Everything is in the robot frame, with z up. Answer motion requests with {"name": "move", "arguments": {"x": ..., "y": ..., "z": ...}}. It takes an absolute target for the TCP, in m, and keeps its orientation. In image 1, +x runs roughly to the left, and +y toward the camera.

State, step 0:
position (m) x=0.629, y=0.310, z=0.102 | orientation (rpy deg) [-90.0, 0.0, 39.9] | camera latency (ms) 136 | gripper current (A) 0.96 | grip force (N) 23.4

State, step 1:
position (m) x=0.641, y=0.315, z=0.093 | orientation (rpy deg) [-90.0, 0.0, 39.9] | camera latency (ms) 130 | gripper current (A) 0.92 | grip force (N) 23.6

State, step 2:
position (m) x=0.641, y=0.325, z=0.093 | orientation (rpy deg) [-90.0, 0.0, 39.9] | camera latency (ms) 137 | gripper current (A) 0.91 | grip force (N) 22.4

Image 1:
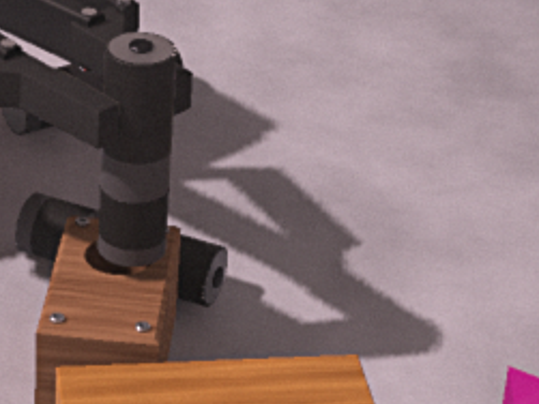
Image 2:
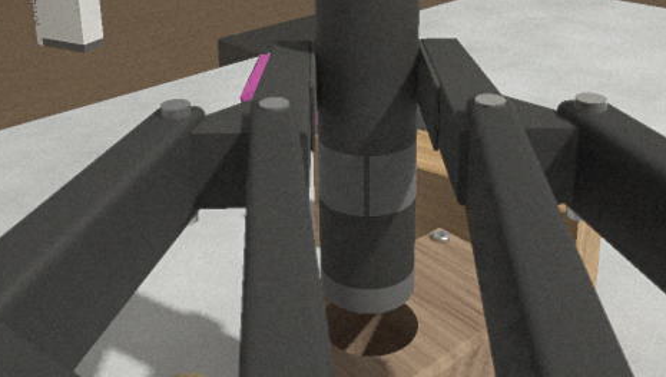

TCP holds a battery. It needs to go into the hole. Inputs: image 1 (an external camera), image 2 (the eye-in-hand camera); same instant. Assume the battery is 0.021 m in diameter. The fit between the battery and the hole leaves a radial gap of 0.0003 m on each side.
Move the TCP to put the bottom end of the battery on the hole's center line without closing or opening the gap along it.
{"name": "move", "arguments": {"x": 0.645, "y": 0.321, "z": 0.093}}
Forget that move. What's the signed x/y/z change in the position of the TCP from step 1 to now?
x=0.000, y=0.010, z=0.000
